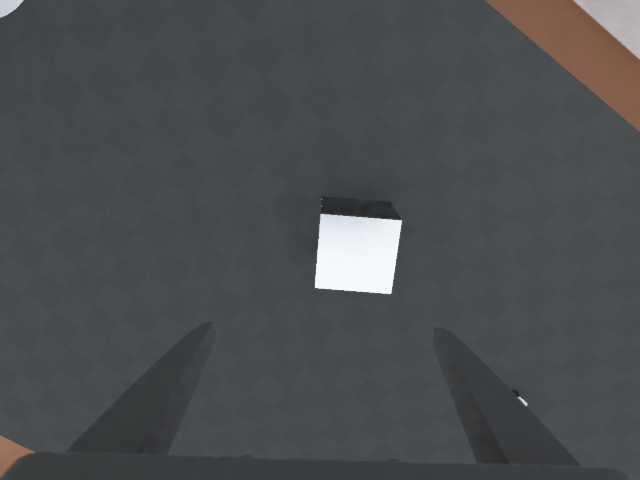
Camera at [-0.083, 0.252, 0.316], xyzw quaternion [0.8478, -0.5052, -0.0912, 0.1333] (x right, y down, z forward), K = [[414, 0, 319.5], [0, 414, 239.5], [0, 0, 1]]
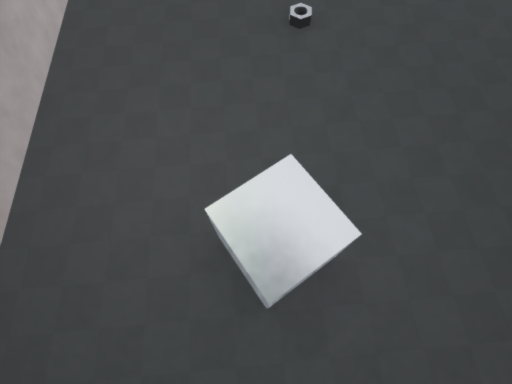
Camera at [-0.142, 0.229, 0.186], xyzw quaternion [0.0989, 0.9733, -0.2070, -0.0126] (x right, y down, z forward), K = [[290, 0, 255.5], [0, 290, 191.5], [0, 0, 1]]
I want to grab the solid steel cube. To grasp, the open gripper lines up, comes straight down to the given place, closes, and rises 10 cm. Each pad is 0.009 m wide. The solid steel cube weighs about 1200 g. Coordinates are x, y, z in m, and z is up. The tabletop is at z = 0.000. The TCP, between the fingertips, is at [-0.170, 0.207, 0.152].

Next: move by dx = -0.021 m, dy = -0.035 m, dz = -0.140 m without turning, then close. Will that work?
No.
